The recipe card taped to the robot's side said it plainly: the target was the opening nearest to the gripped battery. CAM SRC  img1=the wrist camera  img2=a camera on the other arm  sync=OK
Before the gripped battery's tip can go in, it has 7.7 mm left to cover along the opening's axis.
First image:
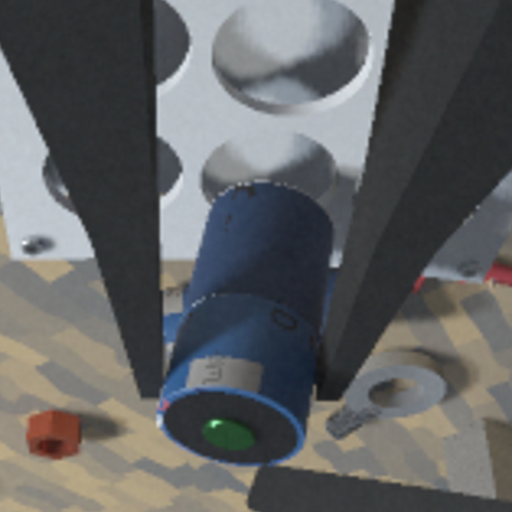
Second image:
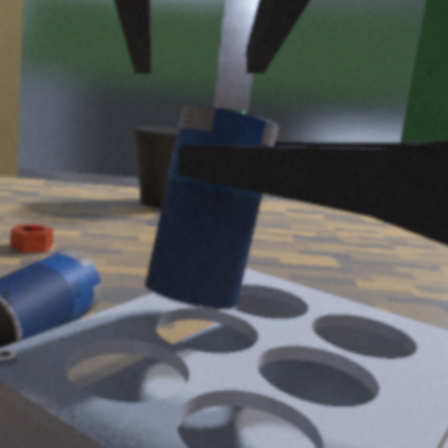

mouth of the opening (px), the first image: (270, 181)
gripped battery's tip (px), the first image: (271, 227)
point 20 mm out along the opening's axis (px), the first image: (276, 251)
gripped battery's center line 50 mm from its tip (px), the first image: (230, 430)
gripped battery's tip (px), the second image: (190, 296)
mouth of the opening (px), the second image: (206, 328)
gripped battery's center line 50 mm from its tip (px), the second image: (230, 116)
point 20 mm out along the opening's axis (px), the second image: (214, 258)
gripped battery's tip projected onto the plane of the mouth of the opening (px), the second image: (187, 322)
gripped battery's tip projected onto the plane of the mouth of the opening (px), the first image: (268, 201)
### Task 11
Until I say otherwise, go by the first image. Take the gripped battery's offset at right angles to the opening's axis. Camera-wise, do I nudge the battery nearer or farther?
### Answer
nearer
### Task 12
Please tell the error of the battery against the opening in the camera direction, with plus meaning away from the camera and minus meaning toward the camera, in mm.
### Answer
+6 mm
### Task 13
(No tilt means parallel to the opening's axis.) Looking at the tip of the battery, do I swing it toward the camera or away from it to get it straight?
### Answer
Toward
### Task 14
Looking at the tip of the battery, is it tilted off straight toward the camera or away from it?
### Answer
Away
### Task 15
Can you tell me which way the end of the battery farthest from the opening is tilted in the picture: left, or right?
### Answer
Left
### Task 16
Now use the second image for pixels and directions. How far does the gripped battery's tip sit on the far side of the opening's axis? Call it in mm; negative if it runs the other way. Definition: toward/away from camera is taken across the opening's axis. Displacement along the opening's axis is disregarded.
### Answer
3
